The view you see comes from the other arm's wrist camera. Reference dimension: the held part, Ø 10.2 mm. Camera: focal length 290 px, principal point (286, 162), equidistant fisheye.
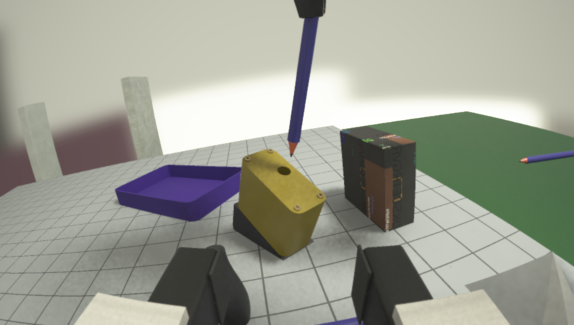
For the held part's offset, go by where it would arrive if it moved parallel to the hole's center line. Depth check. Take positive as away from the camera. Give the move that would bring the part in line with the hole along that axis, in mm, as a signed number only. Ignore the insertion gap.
-4
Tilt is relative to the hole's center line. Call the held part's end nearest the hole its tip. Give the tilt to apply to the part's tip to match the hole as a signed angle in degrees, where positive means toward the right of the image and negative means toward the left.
-4°
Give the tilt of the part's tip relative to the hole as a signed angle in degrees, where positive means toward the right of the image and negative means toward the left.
+4°
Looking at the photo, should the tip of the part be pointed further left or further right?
It should be pointed further left.
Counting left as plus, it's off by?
-3 mm
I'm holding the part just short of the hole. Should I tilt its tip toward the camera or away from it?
Away from the camera.
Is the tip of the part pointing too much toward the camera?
Yes
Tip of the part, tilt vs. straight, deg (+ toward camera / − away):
10°
